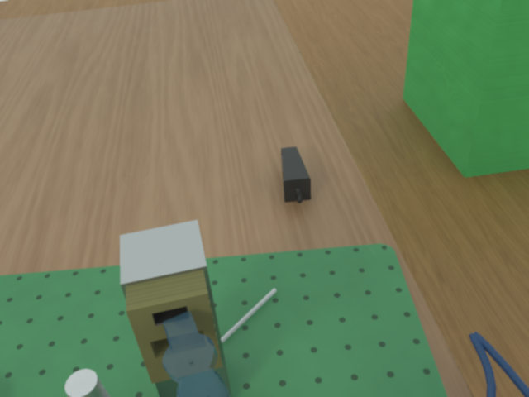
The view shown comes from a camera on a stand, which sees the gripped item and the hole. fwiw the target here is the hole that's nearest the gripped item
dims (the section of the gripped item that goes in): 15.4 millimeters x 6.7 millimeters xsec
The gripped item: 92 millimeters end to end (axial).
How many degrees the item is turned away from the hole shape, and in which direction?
6° counterclockwise
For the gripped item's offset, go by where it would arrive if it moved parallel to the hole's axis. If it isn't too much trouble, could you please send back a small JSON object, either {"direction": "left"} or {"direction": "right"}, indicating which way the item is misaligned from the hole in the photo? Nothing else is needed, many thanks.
{"direction": "right"}
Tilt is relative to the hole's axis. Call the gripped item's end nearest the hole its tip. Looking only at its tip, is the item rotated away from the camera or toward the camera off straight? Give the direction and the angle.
Toward the camera, 7°
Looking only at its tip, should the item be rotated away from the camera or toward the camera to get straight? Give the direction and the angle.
Away from the camera, 7°
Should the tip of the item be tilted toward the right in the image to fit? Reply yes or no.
yes
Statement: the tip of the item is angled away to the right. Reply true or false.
false
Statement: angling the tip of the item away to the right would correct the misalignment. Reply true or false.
true
